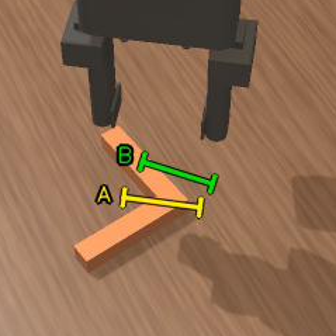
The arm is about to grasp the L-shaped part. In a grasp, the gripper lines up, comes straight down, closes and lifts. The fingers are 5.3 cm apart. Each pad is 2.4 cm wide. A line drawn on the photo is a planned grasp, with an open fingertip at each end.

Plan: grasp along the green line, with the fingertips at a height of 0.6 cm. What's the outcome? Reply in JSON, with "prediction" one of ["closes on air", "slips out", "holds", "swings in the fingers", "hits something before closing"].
{"prediction": "hits something before closing"}
